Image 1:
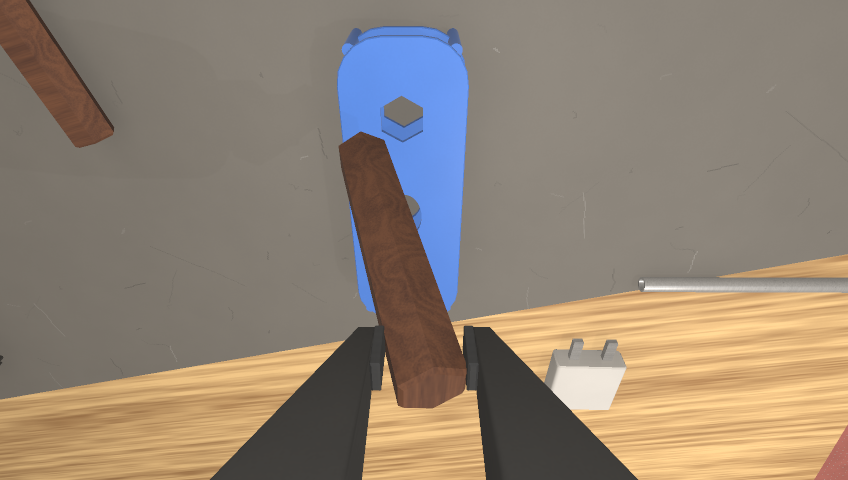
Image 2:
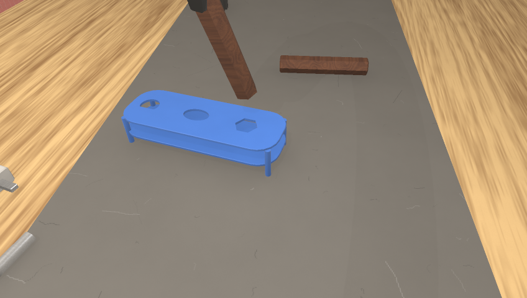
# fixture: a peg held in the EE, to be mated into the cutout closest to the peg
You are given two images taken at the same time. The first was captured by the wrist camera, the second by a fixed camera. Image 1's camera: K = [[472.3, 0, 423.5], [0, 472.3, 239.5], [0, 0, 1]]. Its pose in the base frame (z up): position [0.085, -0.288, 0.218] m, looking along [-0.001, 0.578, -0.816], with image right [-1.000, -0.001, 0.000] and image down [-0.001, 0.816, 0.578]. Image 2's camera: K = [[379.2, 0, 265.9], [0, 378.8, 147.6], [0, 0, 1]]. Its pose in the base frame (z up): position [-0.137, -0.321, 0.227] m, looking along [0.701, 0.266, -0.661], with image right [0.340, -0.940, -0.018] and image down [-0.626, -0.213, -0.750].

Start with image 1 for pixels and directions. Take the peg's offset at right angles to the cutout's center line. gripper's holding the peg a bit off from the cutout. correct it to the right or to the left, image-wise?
to the right
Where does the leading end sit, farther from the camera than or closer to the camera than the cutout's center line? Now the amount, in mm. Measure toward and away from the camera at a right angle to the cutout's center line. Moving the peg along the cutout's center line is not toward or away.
6.9 mm farther
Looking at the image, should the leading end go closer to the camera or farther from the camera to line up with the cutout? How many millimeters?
6.9 mm closer
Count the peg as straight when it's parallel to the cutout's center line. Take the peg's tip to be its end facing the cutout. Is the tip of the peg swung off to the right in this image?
No.
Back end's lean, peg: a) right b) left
a
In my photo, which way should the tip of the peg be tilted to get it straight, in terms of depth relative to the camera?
Away from the camera
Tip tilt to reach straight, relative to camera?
7° away from the camera.
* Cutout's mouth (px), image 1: (402, 119)
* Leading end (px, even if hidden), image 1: (361, 152)
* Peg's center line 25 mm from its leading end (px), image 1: (374, 193)
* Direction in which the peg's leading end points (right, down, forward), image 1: [-0.26, -0.69, 0.67]
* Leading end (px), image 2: (246, 92)
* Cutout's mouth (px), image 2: (246, 125)
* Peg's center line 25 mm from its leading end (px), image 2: (236, 70)
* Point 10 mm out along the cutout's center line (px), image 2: (245, 115)
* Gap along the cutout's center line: 22.8 mm
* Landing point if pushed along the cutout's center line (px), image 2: (248, 114)
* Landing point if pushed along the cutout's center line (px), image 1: (367, 128)
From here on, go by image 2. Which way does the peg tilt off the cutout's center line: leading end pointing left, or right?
Right
